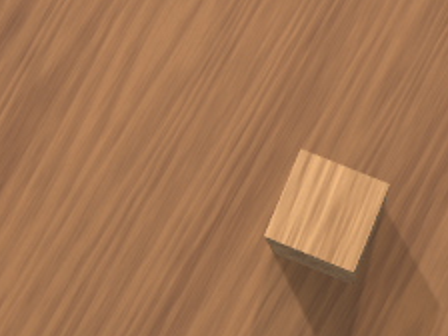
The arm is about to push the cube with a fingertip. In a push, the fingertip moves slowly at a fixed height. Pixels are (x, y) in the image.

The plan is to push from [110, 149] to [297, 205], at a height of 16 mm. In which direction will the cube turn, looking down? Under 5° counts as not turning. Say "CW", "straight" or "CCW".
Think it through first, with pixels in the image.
In the image, it goes mostly right.
The center of mass is at [327, 220]. Projected to the push's height, it's at [327, 215].
The push's line passes through the center of mass.
Pushing right, through the center of mass, slides it with almost no turn.
Answer: straight
